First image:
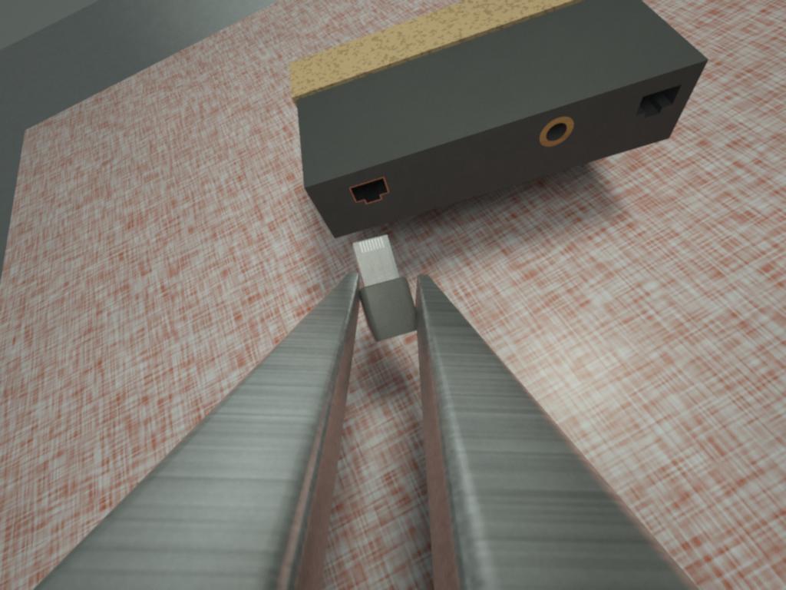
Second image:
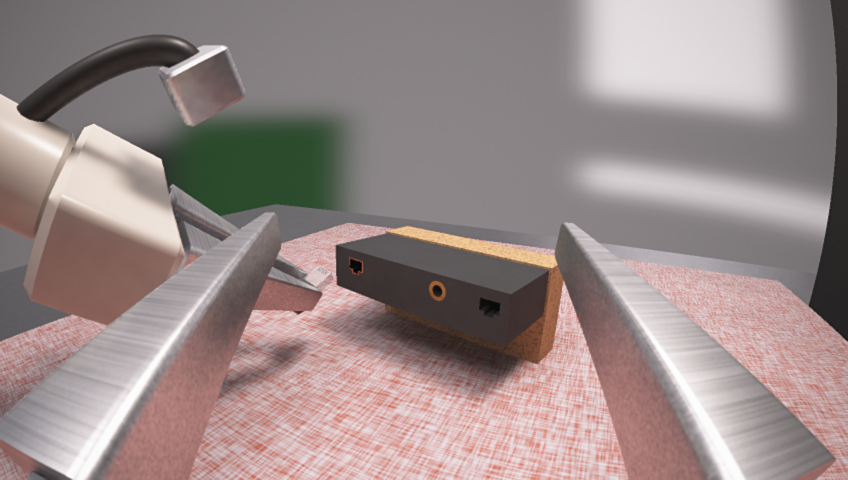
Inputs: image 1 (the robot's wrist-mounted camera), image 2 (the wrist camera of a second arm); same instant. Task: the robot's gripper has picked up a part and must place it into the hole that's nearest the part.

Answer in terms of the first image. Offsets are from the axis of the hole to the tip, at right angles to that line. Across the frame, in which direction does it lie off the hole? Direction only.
left

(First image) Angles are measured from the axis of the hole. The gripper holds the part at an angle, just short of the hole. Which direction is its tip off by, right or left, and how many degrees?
Left, 4.7 degrees

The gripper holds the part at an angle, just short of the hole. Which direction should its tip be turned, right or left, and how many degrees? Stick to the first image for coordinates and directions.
Right, 4.7 degrees

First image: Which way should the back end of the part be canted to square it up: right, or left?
It should be canted left.

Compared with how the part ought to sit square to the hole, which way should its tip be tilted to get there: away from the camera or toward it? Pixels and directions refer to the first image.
Away from the camera

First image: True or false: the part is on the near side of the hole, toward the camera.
False

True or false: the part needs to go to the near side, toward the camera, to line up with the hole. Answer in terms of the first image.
True

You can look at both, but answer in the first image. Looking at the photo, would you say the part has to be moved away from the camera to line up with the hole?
No
